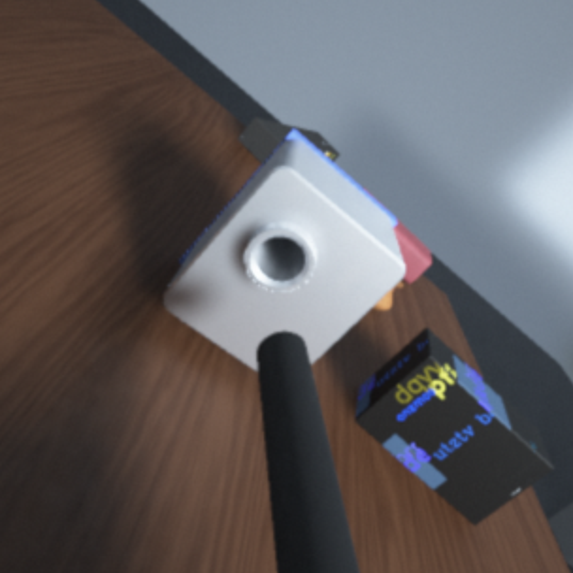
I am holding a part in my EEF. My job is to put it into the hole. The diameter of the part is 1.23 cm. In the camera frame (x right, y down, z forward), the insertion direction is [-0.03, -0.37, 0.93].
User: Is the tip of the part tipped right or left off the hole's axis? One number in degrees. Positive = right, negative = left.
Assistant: -12
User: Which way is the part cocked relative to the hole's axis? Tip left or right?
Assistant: Left
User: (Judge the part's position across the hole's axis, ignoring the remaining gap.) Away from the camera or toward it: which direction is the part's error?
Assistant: Away from the camera.
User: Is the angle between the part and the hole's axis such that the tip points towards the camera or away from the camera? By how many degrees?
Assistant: Towards, 2 degrees
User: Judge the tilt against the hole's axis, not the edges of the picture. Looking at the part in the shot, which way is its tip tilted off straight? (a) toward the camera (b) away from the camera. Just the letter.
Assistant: a
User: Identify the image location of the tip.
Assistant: x=281, y=351
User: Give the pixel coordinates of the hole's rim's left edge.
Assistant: x=255, y=256
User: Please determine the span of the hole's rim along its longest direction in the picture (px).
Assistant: 51 px
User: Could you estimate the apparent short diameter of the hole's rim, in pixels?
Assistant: 45 px
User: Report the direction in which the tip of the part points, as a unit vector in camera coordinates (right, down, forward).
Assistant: [-0.23, -0.44, 0.87]
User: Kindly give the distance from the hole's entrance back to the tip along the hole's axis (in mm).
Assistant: 29.7 mm
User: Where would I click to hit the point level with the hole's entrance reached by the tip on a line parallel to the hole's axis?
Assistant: x=291, y=291
